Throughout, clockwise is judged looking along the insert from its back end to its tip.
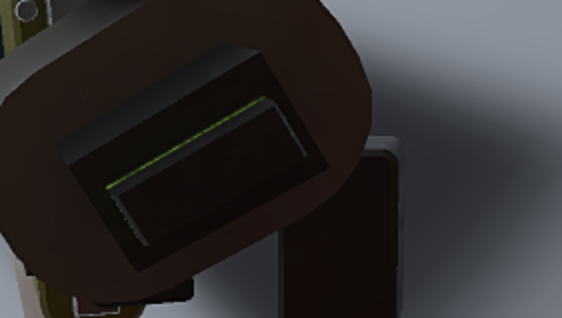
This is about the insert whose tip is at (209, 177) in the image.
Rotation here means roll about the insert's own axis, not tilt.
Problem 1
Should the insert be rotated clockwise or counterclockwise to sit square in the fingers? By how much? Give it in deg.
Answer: Counterclockwise, 26°
